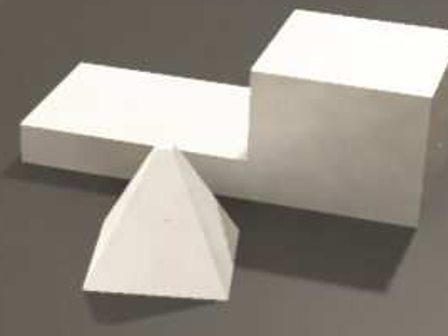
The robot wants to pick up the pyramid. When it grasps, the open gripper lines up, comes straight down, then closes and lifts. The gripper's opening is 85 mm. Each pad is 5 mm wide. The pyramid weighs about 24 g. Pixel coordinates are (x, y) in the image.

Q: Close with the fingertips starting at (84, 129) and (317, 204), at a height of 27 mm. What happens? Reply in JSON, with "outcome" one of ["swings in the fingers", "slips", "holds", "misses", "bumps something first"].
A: {"outcome": "misses"}
